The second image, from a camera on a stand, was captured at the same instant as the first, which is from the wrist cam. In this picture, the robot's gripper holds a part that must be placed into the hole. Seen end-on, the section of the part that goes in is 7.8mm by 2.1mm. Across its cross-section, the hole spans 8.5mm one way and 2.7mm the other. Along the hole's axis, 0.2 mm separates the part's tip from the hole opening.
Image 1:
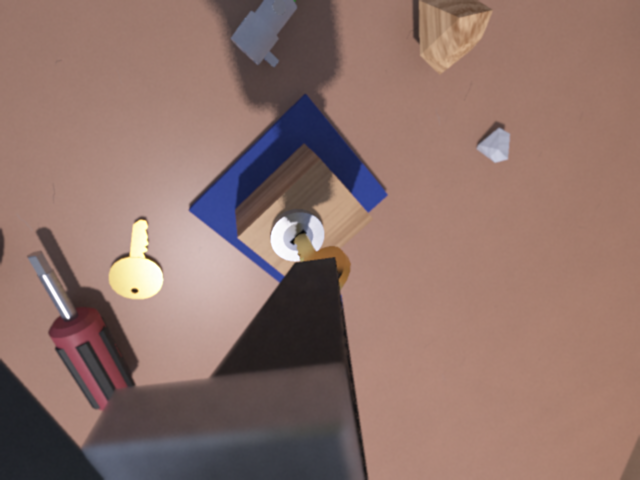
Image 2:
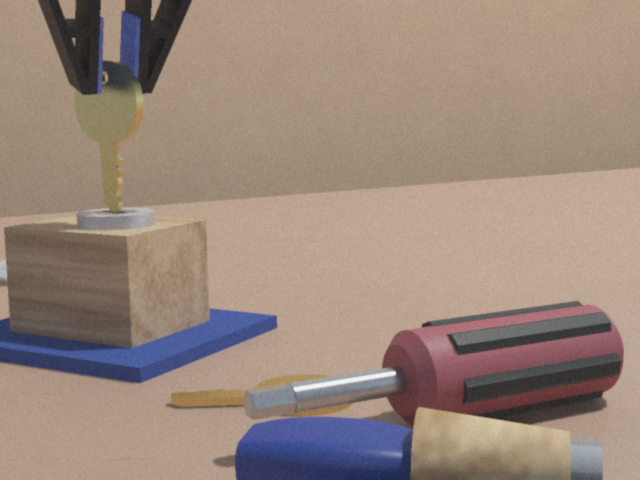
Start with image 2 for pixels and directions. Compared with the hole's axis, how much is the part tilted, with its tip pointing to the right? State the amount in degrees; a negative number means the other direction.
1

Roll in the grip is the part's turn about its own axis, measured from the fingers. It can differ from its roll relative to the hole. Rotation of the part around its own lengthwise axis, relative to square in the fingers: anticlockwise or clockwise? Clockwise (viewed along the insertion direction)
Anticlockwise

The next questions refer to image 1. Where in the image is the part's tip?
[298, 238]

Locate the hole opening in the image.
[298, 237]

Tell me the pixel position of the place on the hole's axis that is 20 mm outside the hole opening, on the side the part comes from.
[307, 259]

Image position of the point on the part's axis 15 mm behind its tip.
[306, 253]

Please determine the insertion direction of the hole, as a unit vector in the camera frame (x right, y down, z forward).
[-0.24, -0.44, 0.86]

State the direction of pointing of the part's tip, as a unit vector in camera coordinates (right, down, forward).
[-0.27, -0.42, 0.87]

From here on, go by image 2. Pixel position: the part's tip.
[116, 211]

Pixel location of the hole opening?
[115, 212]

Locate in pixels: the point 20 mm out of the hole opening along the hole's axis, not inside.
[112, 147]

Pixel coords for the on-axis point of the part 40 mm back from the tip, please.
[106, 81]

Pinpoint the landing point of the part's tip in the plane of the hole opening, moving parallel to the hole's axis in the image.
[116, 211]

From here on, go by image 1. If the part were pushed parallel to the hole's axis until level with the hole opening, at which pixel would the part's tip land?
[298, 237]
